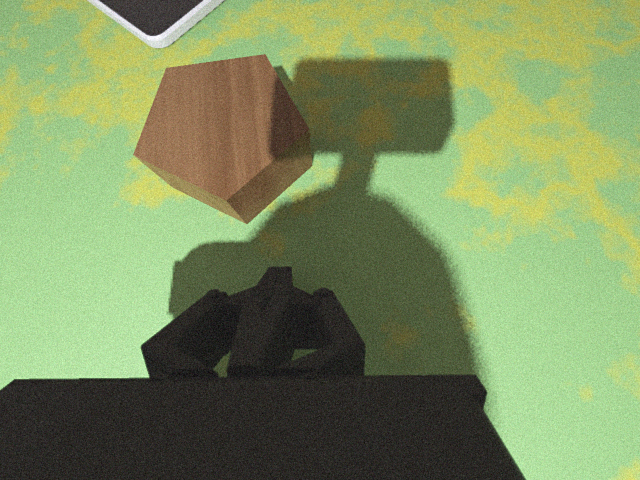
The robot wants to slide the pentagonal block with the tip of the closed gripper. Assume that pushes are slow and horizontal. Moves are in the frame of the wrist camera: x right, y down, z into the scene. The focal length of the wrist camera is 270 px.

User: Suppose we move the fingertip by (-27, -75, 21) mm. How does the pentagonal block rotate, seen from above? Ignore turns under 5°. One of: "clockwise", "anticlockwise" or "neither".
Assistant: neither
